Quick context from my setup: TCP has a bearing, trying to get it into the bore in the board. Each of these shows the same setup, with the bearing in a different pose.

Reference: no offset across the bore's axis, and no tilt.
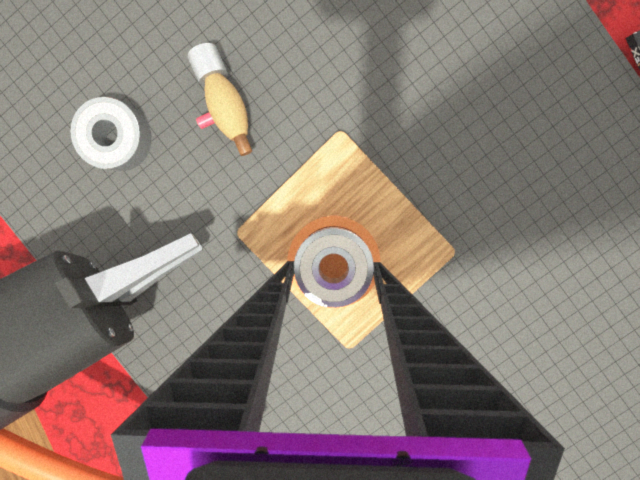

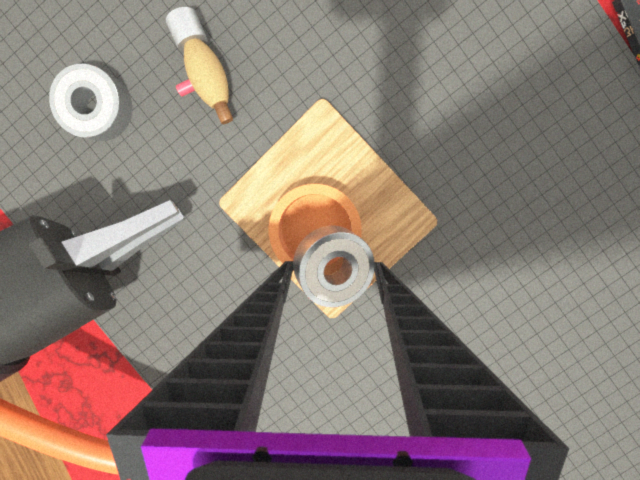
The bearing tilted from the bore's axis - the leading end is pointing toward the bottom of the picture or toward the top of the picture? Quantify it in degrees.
up, 10°

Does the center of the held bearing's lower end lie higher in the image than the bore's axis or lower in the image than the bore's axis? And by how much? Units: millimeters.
lower, 17.7 mm

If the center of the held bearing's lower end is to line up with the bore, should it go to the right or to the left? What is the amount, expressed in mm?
left, 9.2 mm

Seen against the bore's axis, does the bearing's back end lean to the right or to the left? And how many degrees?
right, 18°

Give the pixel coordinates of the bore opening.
[314, 231]

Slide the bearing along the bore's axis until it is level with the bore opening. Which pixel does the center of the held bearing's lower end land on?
[329, 259]

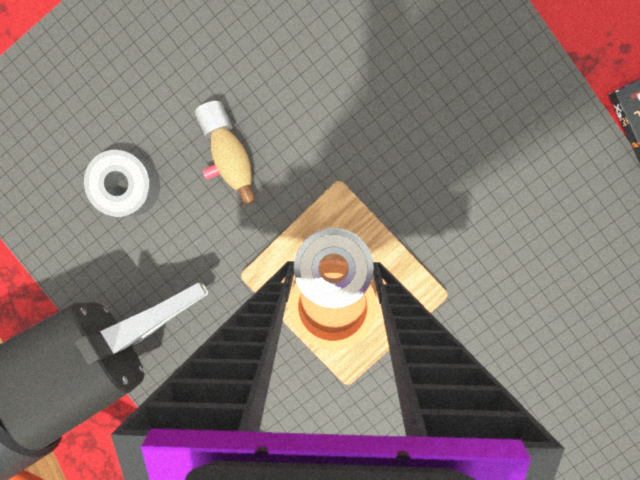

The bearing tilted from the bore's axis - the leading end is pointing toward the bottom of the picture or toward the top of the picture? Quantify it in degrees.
0°

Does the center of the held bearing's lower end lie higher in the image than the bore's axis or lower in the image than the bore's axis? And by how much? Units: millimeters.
higher, 30.9 mm

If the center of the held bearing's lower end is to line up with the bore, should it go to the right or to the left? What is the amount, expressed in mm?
left, 0.7 mm

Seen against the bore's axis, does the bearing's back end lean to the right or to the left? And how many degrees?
left, 1°

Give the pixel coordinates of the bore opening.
[332, 307]

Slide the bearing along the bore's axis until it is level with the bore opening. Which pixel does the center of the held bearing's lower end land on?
[333, 260]

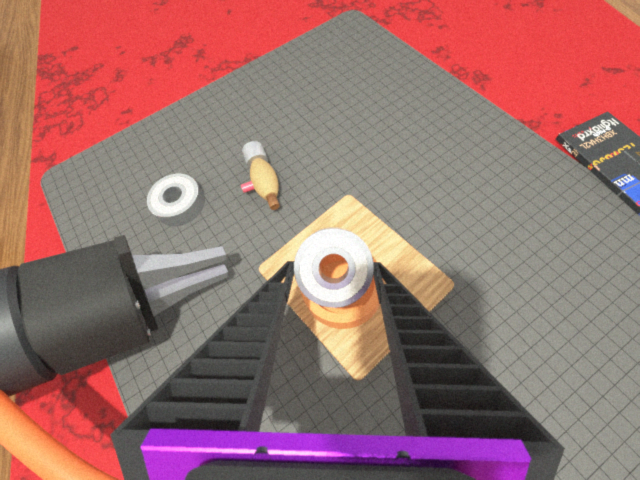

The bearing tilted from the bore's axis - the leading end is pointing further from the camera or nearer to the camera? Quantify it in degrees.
further, 33°

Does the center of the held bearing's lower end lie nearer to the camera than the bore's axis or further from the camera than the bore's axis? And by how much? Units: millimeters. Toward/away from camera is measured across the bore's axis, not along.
nearer, 1.9 mm

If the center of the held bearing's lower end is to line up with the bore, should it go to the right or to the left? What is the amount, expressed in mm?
right, 3.2 mm

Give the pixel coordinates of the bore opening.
[341, 281]

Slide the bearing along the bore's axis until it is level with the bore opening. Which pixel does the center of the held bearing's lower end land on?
[337, 284]
